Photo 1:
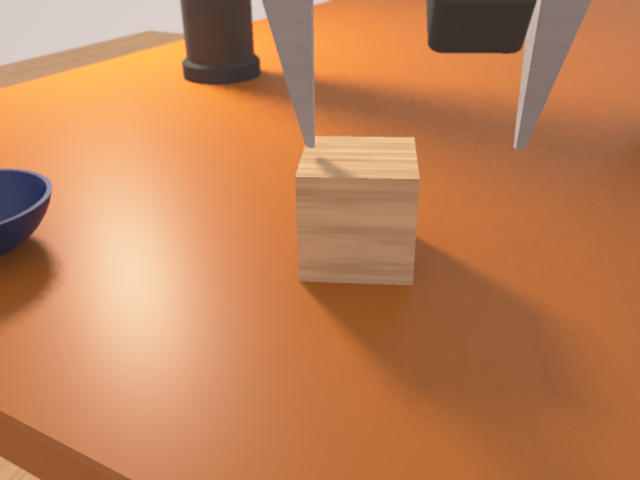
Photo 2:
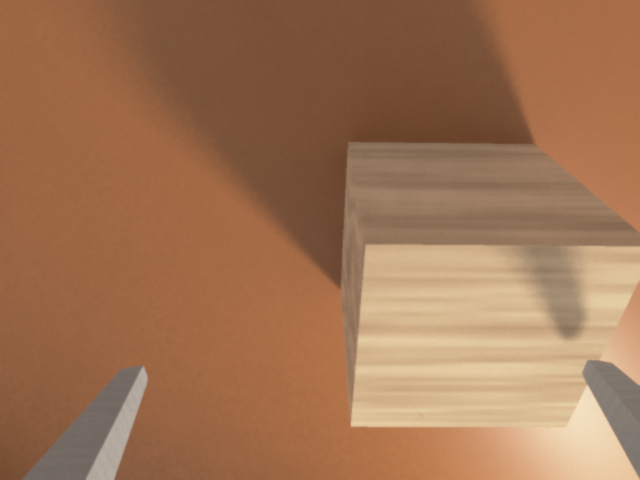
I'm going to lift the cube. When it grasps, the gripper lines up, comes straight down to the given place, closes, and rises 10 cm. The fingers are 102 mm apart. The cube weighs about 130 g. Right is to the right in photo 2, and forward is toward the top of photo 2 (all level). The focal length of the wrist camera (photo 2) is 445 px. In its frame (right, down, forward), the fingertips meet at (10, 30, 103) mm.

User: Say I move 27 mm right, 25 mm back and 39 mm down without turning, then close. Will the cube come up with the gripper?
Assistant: Yes.

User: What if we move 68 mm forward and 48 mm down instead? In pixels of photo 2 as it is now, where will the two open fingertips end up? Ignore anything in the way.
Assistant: (151, 21) and (572, 16)
